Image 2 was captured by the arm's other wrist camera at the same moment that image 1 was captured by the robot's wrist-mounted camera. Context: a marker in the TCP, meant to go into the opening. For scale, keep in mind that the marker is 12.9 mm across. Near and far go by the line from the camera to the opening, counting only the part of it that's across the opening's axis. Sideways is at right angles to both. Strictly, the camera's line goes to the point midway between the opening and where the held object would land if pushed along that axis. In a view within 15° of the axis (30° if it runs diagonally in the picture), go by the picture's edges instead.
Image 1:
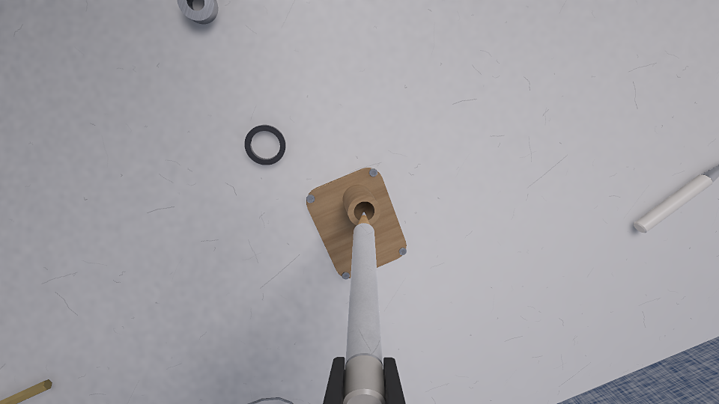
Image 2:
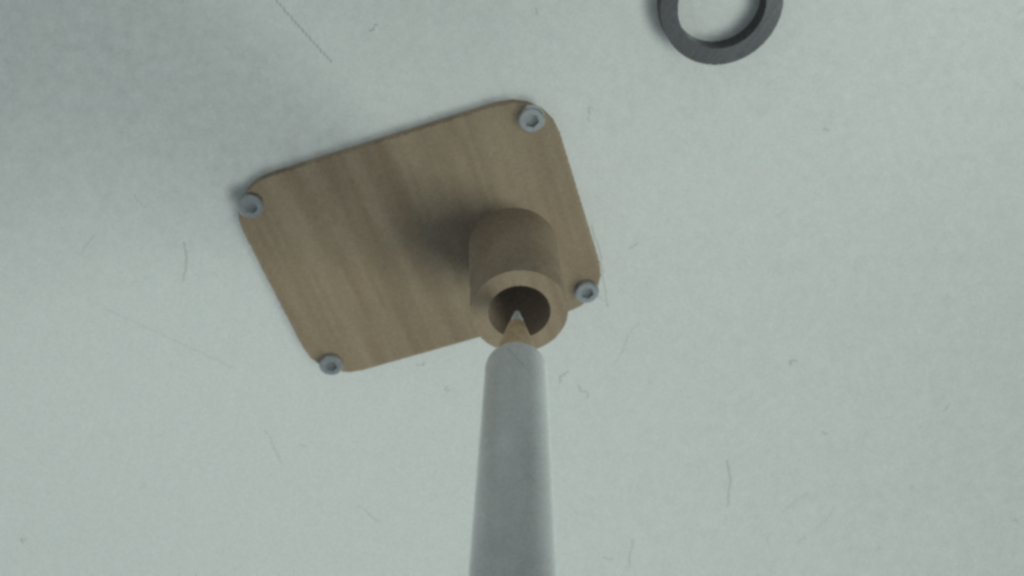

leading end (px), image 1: [363, 213]
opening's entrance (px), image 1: [364, 211]
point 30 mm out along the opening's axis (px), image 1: [372, 227]
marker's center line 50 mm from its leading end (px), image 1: [363, 248]
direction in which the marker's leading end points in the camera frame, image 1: [0.01, -0.37, 0.93]
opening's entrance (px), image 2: [519, 312]
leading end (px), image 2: [516, 313]
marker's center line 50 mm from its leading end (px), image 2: [515, 416]
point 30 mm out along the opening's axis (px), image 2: [527, 390]
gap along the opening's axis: 1.3 mm
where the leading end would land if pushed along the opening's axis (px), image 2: [516, 310]
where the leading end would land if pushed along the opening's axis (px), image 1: [363, 212]
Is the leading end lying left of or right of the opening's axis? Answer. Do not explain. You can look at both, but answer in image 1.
left
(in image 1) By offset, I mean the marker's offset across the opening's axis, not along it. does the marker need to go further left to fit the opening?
no
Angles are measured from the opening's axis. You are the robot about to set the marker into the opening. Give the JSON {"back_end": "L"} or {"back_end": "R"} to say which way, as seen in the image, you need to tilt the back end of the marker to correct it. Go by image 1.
{"back_end": "R"}
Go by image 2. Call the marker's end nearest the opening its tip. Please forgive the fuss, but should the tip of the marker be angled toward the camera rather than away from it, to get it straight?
Yes
